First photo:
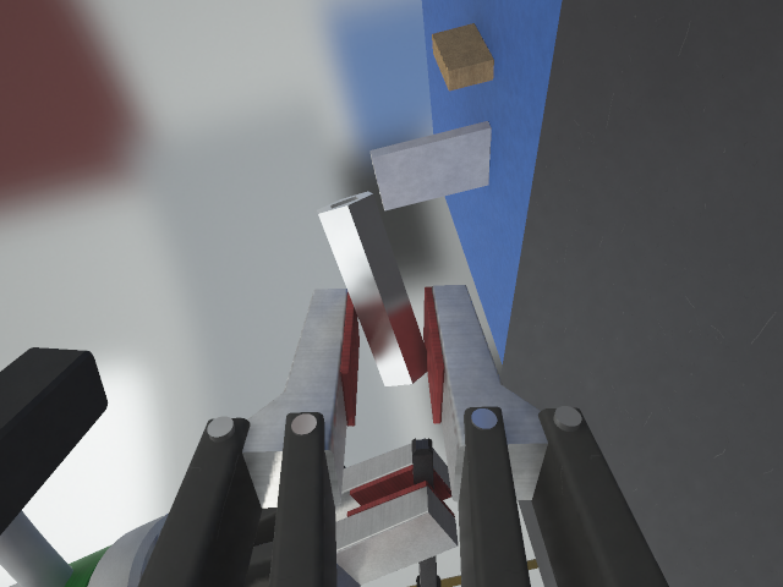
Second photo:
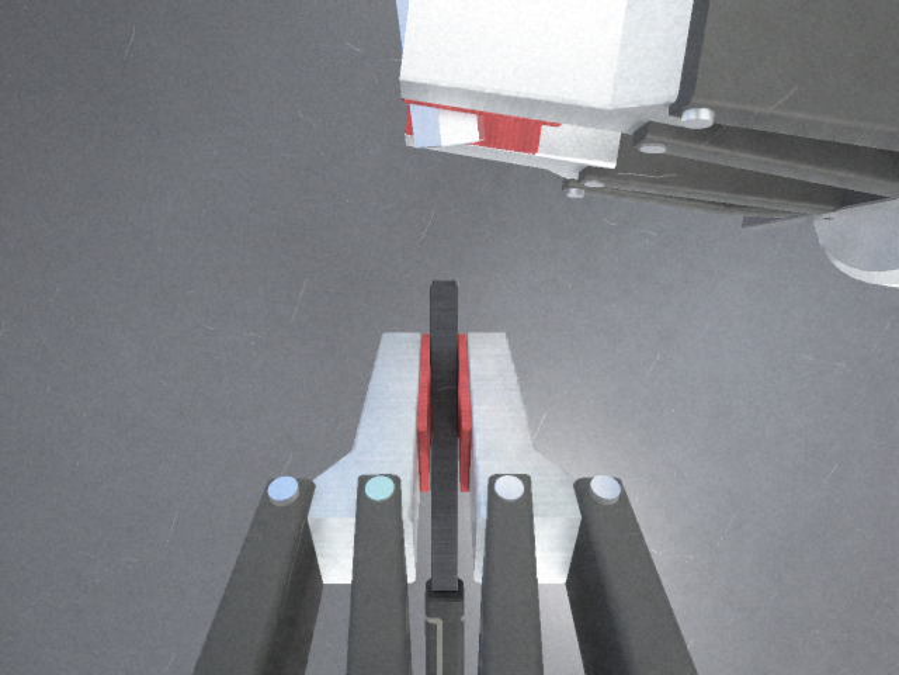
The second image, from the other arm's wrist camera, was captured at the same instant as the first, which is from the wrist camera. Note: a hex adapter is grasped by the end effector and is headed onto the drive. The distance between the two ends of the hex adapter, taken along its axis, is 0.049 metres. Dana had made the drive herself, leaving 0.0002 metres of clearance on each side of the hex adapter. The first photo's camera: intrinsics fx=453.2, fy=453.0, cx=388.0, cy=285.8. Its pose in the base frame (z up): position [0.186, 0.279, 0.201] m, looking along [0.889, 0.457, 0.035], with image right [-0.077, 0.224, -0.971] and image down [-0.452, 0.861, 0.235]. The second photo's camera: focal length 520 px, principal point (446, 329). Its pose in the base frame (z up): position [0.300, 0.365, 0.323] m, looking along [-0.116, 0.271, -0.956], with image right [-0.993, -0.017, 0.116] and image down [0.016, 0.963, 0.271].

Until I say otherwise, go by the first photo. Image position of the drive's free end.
(422, 444)

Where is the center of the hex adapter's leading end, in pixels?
(405, 371)

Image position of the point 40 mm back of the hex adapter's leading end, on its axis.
(356, 236)

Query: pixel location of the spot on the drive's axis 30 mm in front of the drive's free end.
(418, 365)

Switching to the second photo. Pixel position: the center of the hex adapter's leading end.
(450, 144)

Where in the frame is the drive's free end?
(443, 281)

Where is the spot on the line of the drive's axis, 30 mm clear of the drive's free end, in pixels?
(443, 144)

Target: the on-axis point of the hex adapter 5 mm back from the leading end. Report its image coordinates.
(448, 119)

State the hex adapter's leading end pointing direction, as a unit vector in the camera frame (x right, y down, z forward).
[0.12, 0.92, 0.37]

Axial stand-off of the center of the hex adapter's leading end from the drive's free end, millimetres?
29 mm

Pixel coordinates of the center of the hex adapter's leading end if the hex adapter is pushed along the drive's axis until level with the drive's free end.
(451, 281)

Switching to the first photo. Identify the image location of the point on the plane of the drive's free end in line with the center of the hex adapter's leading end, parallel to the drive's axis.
(410, 448)

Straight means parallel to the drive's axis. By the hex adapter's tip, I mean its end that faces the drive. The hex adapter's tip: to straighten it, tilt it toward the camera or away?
Away, by 7°.

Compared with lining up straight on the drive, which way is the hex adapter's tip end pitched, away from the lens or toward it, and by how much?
Toward the lens, 7°

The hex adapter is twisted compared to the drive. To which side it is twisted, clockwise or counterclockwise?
Counterclockwise

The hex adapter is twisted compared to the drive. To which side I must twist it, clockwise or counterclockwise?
Clockwise

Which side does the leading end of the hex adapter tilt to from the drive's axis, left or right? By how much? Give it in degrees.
Right, 15 degrees

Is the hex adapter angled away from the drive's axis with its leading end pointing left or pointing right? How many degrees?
Right, 15 degrees

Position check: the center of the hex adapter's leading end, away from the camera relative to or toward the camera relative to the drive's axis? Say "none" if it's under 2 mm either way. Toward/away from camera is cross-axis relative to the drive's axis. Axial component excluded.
none

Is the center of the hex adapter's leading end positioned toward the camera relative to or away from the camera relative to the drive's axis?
Toward

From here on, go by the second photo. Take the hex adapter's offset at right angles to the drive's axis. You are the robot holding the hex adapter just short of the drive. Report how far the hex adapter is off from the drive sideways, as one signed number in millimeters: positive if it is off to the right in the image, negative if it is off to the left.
+2 mm

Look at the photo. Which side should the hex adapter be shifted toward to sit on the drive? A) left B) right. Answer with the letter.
A
